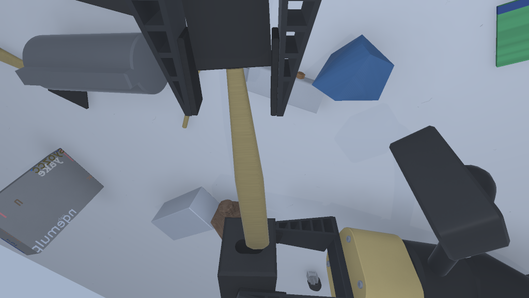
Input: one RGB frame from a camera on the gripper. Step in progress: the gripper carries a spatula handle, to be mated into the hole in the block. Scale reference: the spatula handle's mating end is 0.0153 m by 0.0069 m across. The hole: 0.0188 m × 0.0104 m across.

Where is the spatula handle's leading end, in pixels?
(258, 246)
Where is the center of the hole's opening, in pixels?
(249, 246)
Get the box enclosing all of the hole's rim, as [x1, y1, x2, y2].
[235, 239, 263, 253]
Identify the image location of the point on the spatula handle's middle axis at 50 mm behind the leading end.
(250, 192)
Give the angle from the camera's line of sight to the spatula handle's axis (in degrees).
35°
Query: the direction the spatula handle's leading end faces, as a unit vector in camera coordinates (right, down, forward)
[0.06, 0.80, 0.59]
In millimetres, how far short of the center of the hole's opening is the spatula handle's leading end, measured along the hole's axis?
0.7 mm
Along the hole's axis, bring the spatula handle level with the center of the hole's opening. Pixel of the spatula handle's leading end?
(258, 246)
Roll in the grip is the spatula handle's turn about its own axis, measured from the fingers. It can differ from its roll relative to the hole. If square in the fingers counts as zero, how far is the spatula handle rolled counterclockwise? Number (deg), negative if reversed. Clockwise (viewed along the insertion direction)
0
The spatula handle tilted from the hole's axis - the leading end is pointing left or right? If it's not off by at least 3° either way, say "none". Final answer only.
right
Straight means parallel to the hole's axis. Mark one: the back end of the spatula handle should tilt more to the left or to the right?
right
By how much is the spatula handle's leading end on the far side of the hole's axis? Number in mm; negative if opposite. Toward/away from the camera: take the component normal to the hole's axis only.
-0.3
